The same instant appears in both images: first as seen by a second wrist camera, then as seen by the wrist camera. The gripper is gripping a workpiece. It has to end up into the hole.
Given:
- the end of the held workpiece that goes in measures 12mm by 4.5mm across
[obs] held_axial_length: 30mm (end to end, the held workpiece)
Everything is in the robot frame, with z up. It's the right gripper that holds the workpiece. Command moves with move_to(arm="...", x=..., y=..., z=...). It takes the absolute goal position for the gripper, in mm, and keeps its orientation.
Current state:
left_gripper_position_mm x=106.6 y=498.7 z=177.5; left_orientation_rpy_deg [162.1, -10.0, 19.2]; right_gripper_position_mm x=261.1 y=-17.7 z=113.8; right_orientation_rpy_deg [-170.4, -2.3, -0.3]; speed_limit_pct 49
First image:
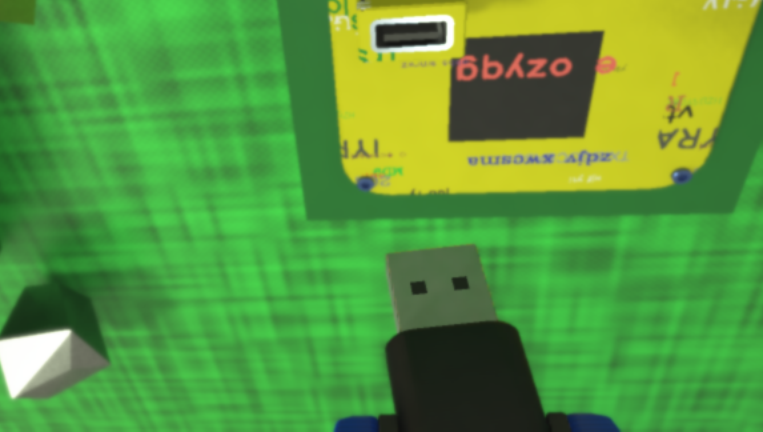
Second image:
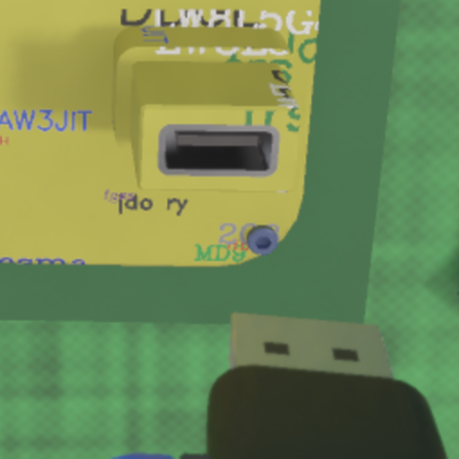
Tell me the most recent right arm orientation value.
[-170.4, -2.3, -0.3]
